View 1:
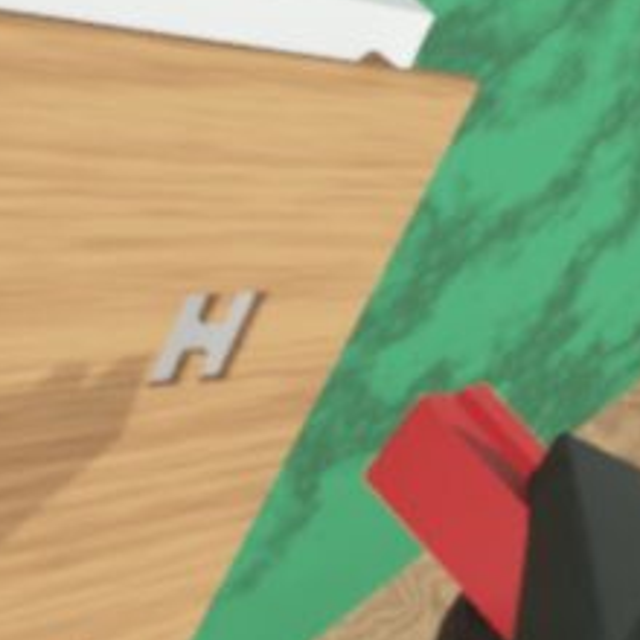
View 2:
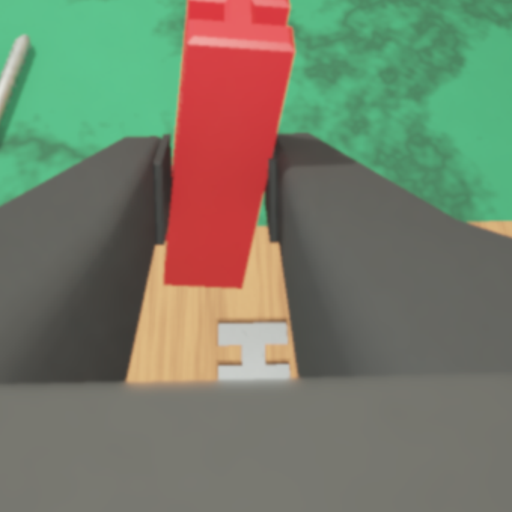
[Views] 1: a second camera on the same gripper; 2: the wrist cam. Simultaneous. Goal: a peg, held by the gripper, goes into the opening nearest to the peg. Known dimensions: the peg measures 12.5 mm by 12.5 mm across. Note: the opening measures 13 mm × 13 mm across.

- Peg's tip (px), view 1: [421, 426]
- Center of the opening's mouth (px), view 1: [209, 341]
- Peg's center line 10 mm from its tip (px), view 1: [480, 491]
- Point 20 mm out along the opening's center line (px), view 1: [324, 448]
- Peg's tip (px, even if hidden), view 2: [203, 255]
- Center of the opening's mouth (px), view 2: [253, 352]
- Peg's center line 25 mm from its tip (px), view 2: [218, 155]
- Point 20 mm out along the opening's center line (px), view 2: [253, 298]
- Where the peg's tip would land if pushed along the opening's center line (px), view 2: [209, 333]
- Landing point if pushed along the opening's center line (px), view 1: [259, 281]
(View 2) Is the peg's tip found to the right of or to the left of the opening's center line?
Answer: Left
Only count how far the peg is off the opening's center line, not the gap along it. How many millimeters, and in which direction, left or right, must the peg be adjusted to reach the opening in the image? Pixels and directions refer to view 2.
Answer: 8.2 mm, right
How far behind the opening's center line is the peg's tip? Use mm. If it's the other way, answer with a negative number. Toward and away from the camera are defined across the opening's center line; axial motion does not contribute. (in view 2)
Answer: +4.1
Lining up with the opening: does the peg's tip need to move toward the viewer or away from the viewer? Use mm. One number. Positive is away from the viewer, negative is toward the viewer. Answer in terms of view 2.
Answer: -4.1
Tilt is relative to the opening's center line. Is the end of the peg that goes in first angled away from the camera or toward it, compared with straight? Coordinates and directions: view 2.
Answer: toward
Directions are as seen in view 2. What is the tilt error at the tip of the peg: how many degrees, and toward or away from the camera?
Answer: 2° toward the camera
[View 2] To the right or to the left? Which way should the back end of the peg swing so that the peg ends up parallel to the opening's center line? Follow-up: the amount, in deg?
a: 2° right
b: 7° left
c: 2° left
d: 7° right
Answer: b
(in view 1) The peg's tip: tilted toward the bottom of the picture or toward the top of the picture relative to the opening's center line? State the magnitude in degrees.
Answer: 5° up
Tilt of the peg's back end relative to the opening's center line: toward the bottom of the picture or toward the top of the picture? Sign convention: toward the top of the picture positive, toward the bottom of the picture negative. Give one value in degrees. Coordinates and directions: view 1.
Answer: -5
